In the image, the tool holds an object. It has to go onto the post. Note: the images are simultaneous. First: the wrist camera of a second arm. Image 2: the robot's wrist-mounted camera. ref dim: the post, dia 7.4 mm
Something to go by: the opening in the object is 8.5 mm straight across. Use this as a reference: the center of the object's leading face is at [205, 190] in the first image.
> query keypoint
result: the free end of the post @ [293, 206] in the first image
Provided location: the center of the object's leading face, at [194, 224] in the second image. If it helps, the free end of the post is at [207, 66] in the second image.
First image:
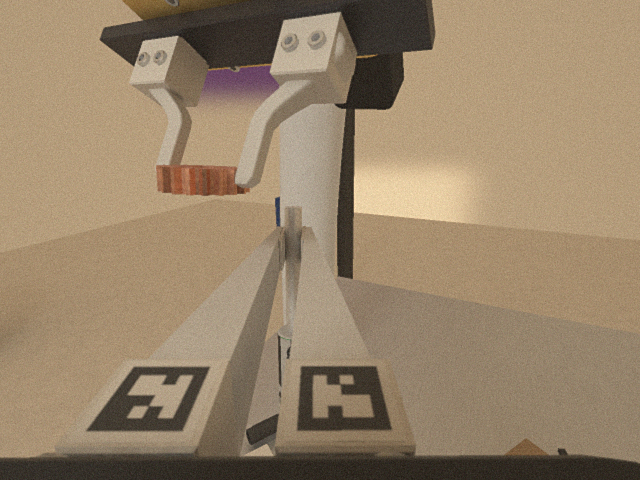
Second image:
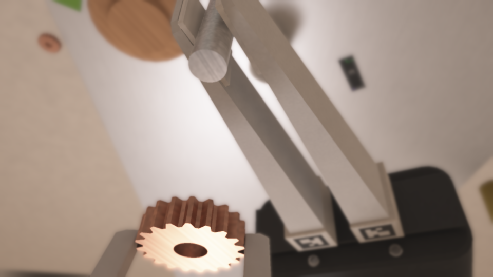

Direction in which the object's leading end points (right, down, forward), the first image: [-0.05, 0.97, 0.24]
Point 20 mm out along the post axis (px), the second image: [185, 145]
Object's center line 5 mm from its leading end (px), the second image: [191, 242]
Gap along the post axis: 8.9 mm
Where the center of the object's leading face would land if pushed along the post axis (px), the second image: [200, 195]
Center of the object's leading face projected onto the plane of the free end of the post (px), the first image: [207, 219]

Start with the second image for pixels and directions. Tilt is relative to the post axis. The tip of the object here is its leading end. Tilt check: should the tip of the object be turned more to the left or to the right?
right

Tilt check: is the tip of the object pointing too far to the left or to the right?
left

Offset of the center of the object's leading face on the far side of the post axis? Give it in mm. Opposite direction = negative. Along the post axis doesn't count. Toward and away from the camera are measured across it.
43.3

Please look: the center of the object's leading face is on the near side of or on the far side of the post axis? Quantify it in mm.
Far side, 43.3 mm

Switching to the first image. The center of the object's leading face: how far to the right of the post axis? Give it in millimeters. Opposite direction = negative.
-30.1

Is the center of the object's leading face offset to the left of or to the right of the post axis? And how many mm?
Left, 30.1 mm

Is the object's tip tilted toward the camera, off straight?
No.

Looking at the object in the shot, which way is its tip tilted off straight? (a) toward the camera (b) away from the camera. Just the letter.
b
